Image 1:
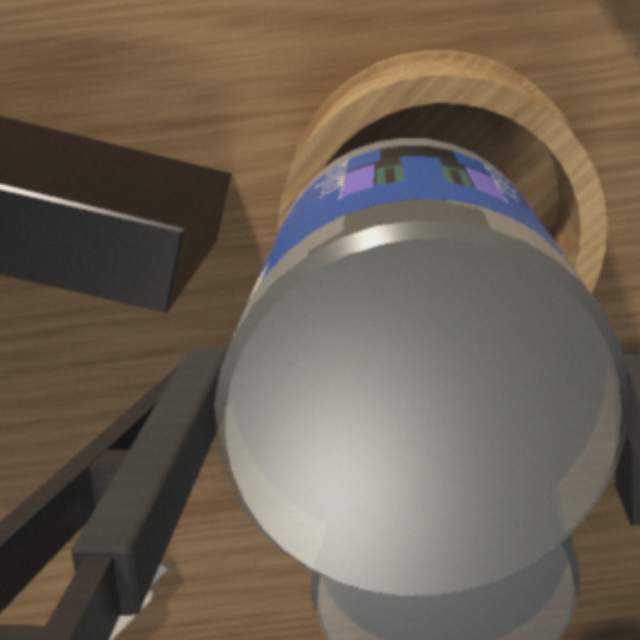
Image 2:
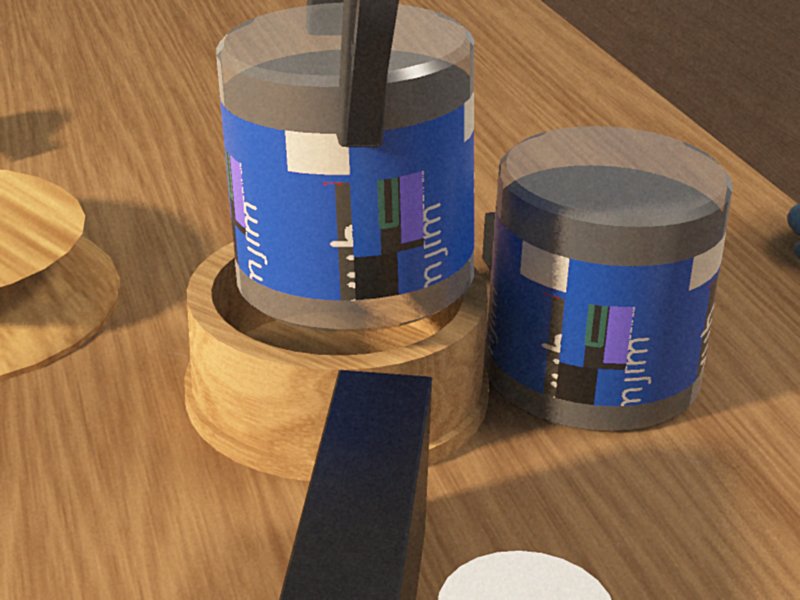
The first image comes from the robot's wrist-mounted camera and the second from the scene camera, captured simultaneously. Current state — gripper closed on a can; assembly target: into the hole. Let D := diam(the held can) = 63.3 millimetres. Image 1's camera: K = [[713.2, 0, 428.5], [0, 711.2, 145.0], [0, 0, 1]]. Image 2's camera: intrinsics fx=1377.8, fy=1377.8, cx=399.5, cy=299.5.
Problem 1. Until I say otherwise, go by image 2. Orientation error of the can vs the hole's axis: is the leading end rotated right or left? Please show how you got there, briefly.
Leading end at x=356, y=277
30 mm back along its center line: x=351, y=174
If it were straight, that would be at x=357, y=175
The difference has a component of 6.2 px left
At about 3.89 px/mm, that's 6.2 / 3.89 = 1.6 mm
Its rear end leans asin(1.6 / 30) = 3° that way, so its leading end points right
Answer: Right
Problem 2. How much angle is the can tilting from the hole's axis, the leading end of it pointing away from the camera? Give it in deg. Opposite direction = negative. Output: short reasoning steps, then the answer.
Leading end at x=356, y=277
30 mm back along its center line: x=351, y=174
If it were straight, that would be at x=357, y=175
The difference has a component of 1.5 px farther from the camera
At about 1.62 px/mm, that's 1.5 / 1.62 = 0.9 mm
Its rear end leans asin(0.9 / 30) = 2° that way, so its leading end points closer to the camera
Answer: -2
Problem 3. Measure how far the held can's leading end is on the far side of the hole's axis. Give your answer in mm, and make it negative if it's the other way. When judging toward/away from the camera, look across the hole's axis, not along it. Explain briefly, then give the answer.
Image 2: leading end at x=356, y=277, hole at x=338, y=288
Image 1: leading end at x=409, y=265, hole at x=443, y=238
Let g be the gap along the axis, d the offset away from image 2's camera, and s the offset to the right in image 2
s ≈ 4.9 mm
In image 2 it looks 3.0 mm out along the axis: 0.87 g + 0.49 d = 3.0
In image 1 it looks -8.9 mm across the axis (right is positive): 0.97 d - 0.26 s = -8.9
Solving: g = 7.9 mm, d = -7.9 mm
Answer: -7.9
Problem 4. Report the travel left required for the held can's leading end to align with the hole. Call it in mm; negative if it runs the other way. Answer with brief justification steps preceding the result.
Leading end at x=356, y=277, hole at x=338, y=288
Gap along the axis ≈ 7.8 mm
Pushed straight in, it lands at x=355, y=303
Its miss has a component of 17.9 px right
Scale that way ≈ 3.67 px/mm
Offset = 17.9 / 3.67 = 4.9 mm
Answer: 4.9
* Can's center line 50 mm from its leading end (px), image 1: x=420, y=370
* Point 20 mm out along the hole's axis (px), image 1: x=447, y=271
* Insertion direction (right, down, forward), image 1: [-0.03, -0.25, 0.97]
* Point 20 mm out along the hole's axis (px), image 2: x=338, y=223
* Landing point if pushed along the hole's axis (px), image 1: x=409, y=252
